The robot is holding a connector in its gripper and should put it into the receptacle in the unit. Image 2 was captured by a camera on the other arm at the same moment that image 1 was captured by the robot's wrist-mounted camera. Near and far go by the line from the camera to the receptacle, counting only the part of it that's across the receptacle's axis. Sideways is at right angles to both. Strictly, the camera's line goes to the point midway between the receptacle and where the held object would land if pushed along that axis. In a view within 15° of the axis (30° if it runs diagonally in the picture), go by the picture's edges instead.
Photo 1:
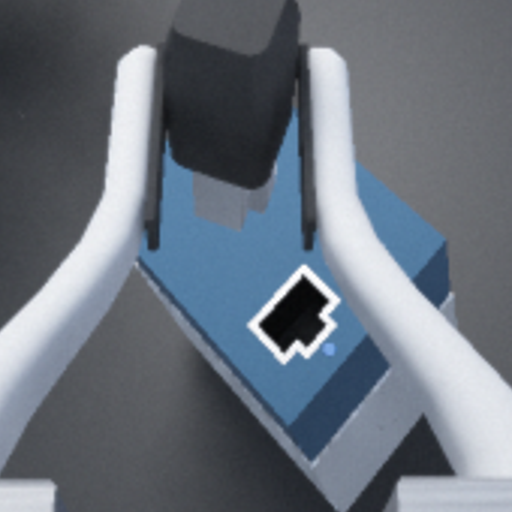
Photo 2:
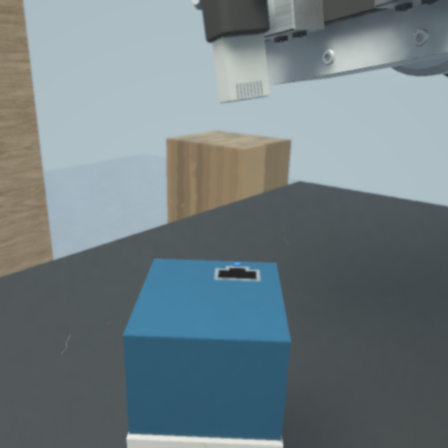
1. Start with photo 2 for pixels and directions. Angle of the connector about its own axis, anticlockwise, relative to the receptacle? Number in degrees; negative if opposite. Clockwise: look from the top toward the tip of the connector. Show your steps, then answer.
Across its tip, its midline runs from [225, 102] to [263, 97]
Matched to the receptacle, that would run from [223, 103] to [266, 96]
So it's rolled about 27° anticlockwise
Answer: 27

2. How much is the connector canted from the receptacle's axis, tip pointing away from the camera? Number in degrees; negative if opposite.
-5

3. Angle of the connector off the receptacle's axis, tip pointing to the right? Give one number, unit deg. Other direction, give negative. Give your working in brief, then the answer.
Tip at [244, 99]
20 mm back along its center line: [235, 15]
If it were straight, that would be at [248, 13]
The difference has a component of 13.3 px to the left
At about 4.0 px/mm, that's 13.3 / 4.0 = 3.3 mm
Its top leans asin(3.3 / 20) = 9° that way, so its tip points to the right
Answer: 9

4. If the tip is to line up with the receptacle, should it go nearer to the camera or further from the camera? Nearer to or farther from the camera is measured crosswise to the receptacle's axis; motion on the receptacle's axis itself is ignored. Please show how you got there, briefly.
Photo 2: tip at [244, 99], receptacle at [237, 274]
Photo 1: tip at [232, 185], receptacle at [294, 313]
Let g be the gap along the axis, d the offset away from photo 2's camera, and s the offset to the right in photo 2
s ≈ -0.1 mm
In photo 2 it looks 46.2 mm out along the axis: 0.93 g + 0.38 d = 46.2
In photo 1 it looks 17.9 mm out along the axis: 0.31 g - 0.9 d - 0.31 s = 17.9
Solving: g = 50.7 mm, d = -2.4 mm
Answer: further
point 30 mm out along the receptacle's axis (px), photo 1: [267, 251]
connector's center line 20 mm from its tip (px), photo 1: [232, 111]
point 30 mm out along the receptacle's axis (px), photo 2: [241, 177]
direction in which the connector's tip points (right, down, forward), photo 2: [0.14, 0.93, 0.34]
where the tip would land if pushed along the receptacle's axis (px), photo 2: [236, 277]
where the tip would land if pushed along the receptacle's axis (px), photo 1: [285, 302]

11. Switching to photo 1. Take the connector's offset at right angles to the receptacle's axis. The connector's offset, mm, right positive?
-0.7 mm

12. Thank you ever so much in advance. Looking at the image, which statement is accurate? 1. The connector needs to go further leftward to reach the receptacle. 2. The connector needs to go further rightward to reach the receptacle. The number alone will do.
2
